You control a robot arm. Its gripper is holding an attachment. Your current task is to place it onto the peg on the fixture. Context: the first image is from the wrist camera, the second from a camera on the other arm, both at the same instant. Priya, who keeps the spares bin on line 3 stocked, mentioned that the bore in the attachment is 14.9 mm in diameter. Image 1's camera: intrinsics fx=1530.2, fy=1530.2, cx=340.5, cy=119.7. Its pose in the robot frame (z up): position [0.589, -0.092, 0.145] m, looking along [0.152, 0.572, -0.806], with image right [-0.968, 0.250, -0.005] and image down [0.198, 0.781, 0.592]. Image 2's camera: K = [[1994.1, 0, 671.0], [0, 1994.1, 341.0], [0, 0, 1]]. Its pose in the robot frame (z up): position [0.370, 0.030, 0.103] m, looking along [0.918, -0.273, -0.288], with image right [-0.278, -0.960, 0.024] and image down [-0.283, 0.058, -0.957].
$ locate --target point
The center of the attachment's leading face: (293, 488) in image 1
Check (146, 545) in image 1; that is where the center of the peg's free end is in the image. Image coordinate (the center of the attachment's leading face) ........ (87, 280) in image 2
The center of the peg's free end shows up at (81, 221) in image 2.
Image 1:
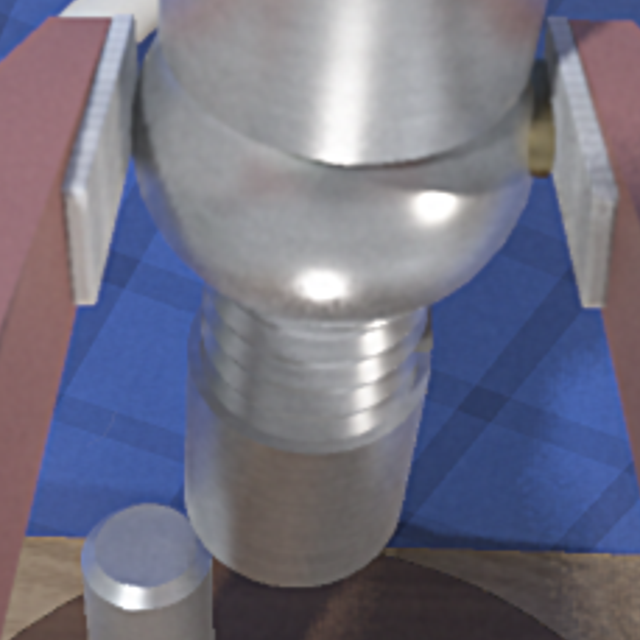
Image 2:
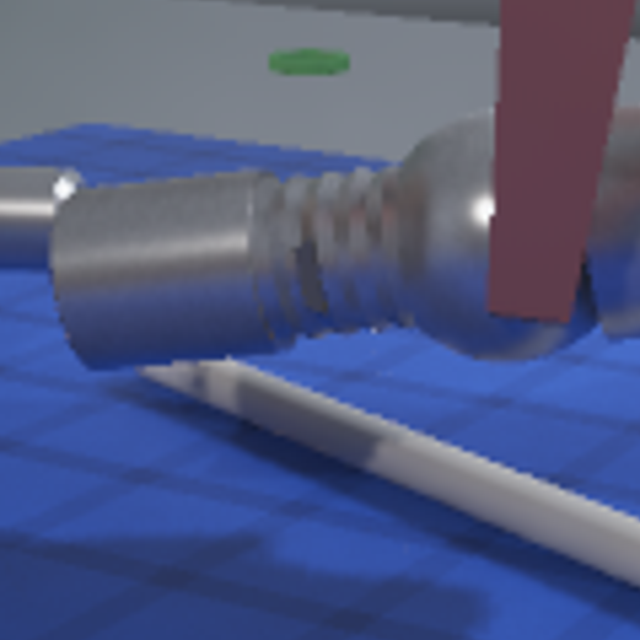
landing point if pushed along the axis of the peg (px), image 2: (47, 279)
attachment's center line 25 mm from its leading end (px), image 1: (309, 348)

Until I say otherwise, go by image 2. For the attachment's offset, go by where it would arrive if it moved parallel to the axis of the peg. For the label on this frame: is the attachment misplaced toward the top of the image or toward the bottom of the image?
Bottom

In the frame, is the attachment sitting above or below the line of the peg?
Below

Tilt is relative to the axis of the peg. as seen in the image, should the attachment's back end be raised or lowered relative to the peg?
it should be lowered.

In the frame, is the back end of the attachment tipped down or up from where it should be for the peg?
up
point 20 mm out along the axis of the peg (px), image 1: (139, 416)
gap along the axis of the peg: 5 mm
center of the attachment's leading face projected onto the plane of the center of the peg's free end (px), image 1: (292, 519)

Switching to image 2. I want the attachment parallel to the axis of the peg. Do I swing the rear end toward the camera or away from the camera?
away

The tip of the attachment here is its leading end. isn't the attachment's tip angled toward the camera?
no

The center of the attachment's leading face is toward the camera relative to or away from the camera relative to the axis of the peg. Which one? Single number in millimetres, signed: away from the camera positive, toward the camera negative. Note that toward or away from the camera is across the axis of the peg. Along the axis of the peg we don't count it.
-14

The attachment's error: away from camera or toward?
Toward the camera.

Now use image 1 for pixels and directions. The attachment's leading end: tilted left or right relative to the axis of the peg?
left

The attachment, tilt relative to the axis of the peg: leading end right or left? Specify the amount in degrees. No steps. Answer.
left, 2°

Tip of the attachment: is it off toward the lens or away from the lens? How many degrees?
Away from the lens, 9°

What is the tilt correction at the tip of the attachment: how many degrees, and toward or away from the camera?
9° toward the camera
